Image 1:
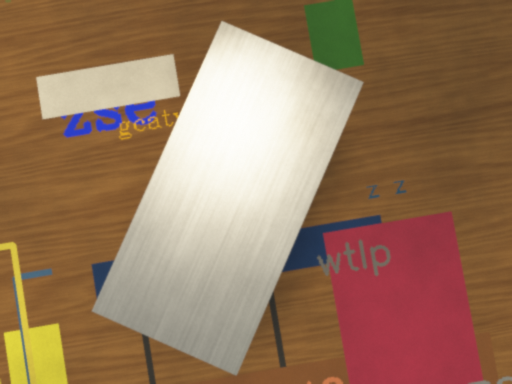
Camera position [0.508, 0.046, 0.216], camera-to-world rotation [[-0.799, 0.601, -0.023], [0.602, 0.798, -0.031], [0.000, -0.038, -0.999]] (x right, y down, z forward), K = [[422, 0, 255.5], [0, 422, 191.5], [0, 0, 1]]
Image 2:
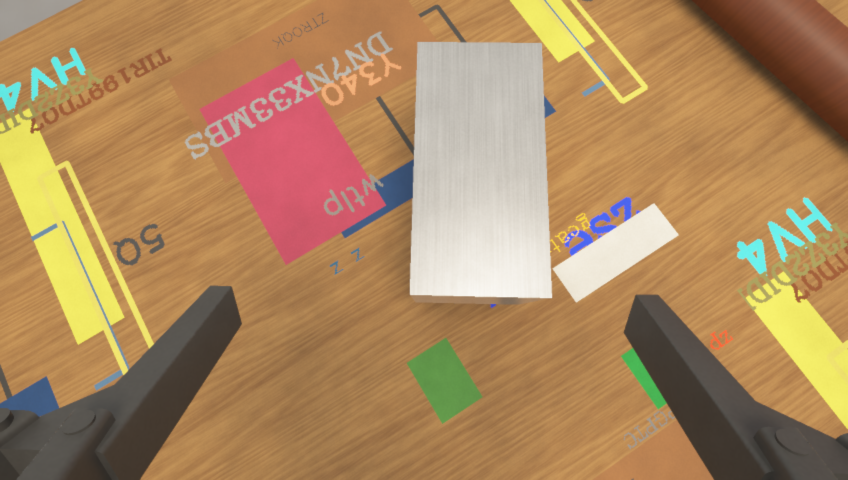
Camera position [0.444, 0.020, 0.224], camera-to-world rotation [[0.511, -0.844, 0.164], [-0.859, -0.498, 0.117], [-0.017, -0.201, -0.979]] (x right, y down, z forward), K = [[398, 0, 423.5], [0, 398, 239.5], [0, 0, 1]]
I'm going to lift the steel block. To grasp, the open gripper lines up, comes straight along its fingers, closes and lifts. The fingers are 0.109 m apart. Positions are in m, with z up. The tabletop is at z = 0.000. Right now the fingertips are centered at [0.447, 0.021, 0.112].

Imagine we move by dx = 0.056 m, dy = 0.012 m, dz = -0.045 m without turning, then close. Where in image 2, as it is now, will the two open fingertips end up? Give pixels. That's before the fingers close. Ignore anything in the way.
[344, 178] and [606, 182]

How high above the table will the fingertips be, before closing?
0.066 m

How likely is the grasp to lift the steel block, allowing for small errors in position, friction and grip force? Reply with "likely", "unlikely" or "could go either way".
unlikely

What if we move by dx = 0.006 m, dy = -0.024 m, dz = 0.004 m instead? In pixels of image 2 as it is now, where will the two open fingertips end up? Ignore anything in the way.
[316, 330] and [730, 340]

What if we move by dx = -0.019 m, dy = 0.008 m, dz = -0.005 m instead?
[184, 350] and [567, 359]

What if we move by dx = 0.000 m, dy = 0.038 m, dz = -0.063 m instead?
[235, 267] and [479, 271]

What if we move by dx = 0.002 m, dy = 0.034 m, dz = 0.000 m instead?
[147, 238] and [522, 245]
